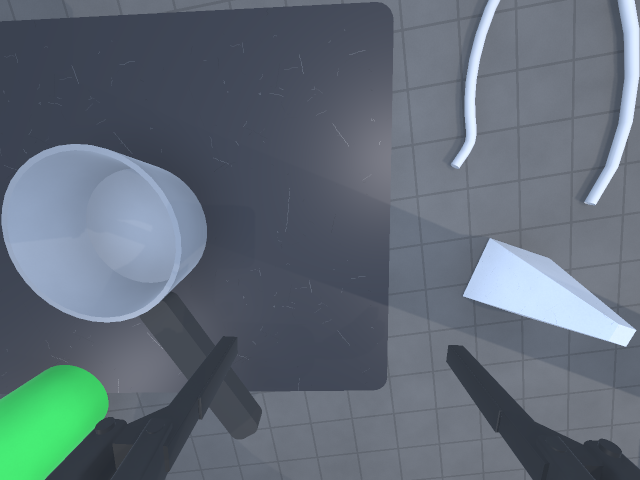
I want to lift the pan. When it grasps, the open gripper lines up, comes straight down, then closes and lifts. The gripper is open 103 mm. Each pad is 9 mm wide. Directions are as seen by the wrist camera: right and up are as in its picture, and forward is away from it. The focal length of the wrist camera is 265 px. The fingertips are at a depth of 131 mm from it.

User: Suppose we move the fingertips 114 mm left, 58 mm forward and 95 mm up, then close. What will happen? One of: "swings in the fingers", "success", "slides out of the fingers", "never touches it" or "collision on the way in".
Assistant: swings in the fingers

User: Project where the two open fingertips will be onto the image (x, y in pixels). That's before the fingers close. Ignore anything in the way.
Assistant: (103, 179) and (246, 183)

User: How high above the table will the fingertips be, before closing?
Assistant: 20 mm
